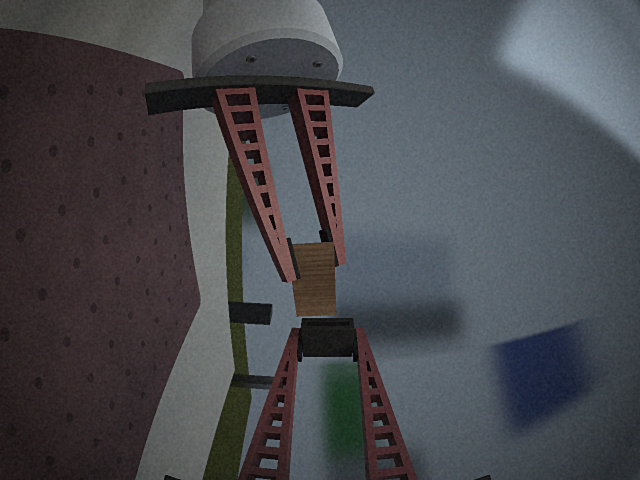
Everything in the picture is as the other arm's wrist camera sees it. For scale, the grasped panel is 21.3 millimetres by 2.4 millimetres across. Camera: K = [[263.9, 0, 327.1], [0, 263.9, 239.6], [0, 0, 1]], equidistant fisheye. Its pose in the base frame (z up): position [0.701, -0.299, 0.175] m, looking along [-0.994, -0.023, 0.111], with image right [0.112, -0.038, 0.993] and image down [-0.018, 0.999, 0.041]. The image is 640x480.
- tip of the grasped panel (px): [316, 314]
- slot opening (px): [327, 323]
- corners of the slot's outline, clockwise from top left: [306, 320], [348, 320], [349, 325], [306, 325]
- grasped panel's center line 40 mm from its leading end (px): [311, 248]
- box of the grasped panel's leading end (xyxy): [296, 312, 336, 317]
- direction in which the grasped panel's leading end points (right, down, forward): [0.04, 0.91, 0.41]
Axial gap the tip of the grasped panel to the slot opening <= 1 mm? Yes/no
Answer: yes
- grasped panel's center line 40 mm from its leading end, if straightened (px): [314, 248]
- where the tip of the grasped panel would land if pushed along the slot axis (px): [316, 315]
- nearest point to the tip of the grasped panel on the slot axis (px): [327, 322]
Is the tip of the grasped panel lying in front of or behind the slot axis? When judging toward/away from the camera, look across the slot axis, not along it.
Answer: behind
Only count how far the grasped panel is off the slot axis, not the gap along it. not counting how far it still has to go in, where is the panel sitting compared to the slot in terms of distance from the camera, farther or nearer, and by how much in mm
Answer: farther, 6.2 mm
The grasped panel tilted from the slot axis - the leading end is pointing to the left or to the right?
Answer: right
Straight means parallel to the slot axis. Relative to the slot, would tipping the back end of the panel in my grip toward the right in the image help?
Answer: Yes
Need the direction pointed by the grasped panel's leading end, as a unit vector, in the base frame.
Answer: [-0.42, 0.90, 0.12]
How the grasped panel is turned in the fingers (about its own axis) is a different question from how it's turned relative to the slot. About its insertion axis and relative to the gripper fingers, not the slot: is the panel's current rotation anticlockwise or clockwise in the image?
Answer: clockwise
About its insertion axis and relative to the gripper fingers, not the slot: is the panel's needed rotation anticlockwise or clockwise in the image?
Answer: anticlockwise
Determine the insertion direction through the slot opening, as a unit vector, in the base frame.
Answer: [-0.44, 0.89, 0.08]
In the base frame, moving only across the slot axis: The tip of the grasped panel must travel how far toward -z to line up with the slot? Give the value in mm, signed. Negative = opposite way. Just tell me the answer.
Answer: -5.4
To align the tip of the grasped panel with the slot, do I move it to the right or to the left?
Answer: right
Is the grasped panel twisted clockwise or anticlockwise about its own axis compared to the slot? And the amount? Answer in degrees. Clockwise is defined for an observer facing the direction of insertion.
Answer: anticlockwise, 2 deg
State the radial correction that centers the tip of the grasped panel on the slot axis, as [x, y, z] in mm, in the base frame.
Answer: [6.1, 2.5, 5.4]
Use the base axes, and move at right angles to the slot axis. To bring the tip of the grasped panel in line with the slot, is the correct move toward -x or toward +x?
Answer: +x
